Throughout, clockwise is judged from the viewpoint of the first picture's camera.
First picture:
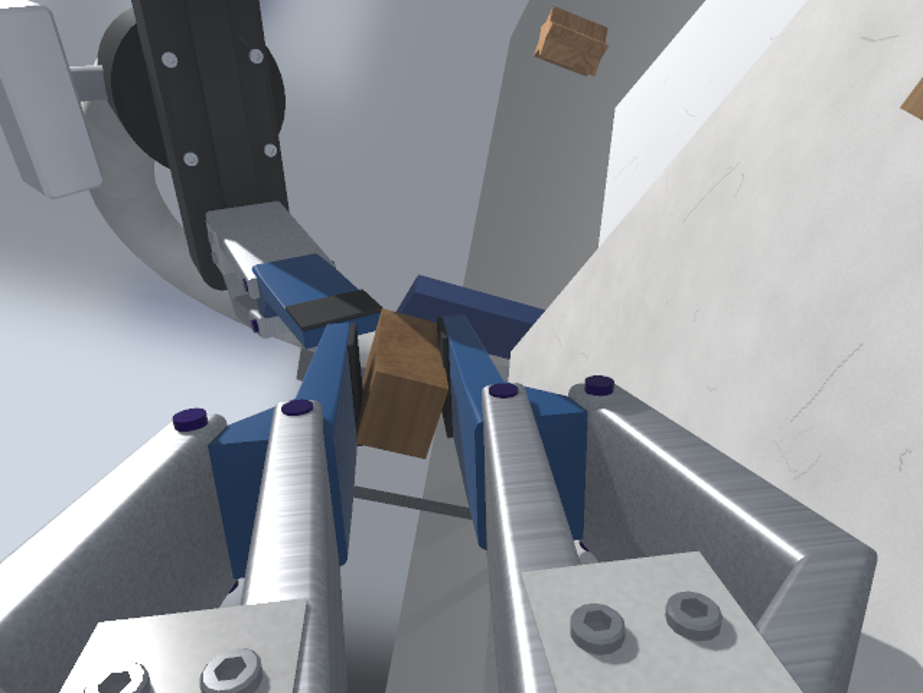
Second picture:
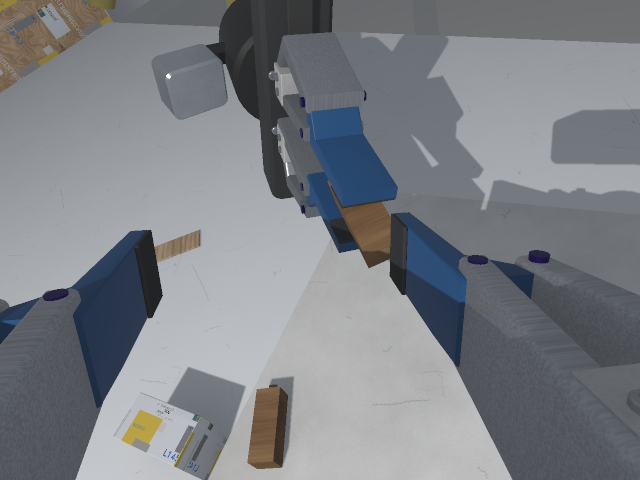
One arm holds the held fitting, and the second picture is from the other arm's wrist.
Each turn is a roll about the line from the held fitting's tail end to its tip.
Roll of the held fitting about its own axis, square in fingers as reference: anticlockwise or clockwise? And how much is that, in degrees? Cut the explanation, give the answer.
Clockwise, 20°
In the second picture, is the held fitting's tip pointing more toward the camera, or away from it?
Toward
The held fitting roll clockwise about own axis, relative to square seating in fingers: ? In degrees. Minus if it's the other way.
20
